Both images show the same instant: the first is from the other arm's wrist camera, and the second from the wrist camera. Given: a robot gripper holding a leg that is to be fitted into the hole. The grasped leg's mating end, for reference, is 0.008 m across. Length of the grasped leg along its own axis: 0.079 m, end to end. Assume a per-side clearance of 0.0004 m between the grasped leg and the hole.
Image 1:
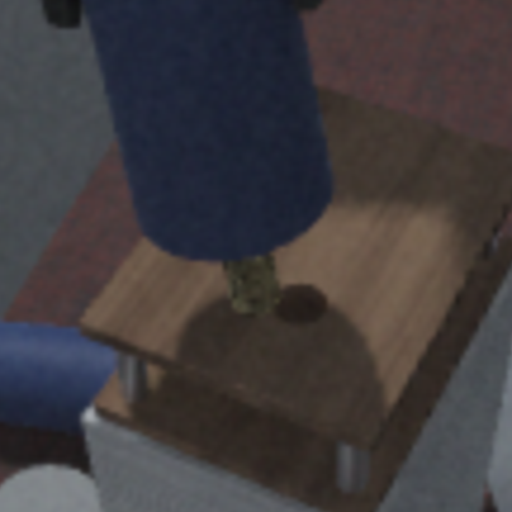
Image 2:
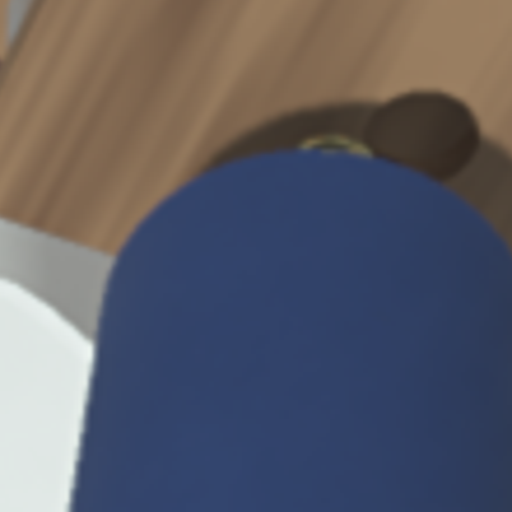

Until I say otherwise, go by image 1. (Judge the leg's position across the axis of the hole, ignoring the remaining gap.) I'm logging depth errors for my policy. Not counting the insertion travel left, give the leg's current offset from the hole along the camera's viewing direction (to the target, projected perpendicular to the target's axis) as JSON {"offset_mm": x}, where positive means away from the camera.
{"offset_mm": -1}

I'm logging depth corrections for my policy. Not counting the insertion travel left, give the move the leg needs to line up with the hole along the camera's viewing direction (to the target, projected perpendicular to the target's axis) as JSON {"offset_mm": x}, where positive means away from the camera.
{"offset_mm": 1}

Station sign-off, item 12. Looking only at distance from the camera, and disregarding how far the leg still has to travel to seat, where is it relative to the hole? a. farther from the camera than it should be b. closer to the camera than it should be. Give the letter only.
b

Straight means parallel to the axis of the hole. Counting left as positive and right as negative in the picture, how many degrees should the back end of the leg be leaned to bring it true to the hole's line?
-8°

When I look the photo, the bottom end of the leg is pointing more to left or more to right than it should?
right

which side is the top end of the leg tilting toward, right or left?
left

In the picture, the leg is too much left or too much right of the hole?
Too much left

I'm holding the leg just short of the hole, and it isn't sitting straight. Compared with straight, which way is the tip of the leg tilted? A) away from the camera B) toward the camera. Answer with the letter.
B

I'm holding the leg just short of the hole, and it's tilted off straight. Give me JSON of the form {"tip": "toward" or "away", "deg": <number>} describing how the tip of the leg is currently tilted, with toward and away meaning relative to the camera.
{"tip": "toward", "deg": 6}

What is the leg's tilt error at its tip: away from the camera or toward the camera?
The tip is off by 6° toward the camera.
